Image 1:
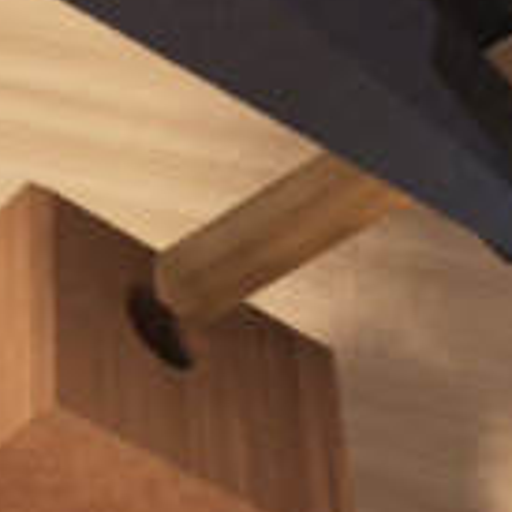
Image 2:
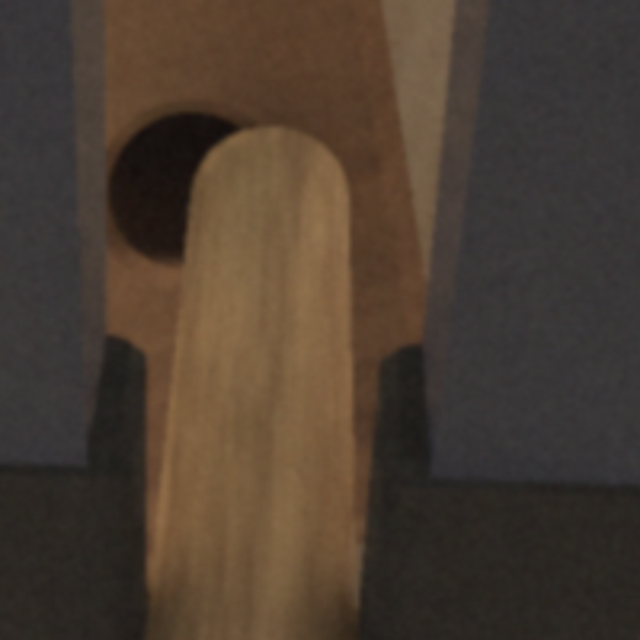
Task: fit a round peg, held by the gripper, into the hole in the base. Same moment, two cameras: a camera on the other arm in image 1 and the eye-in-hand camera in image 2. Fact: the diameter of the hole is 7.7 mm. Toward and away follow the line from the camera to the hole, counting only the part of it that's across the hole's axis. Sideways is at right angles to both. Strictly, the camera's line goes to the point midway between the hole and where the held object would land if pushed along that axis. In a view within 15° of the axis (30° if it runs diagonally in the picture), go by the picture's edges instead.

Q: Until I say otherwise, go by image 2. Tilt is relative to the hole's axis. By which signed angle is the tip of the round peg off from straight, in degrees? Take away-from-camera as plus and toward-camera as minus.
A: -5°

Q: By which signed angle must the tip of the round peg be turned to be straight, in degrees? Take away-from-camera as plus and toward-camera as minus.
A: +5°

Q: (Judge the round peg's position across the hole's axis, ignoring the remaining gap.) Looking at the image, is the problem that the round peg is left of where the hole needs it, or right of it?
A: It's right of it.

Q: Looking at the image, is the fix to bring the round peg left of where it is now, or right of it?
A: The fix is to bring it left.

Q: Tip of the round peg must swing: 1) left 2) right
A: 1
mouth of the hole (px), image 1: (168, 326)
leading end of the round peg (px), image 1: (175, 291)
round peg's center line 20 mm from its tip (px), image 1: (352, 185)
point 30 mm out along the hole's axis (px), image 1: (412, 109)
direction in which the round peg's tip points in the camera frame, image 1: [-0.77, 0.46, 0.44]
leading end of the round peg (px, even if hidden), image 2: (270, 190)
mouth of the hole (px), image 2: (189, 197)
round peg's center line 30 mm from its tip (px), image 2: (253, 577)
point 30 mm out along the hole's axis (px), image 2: (246, 490)
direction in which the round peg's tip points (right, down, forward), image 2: [0.08, -0.66, 0.75]
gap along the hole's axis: 0.8 mm
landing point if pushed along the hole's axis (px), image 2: (268, 184)
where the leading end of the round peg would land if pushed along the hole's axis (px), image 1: (169, 297)
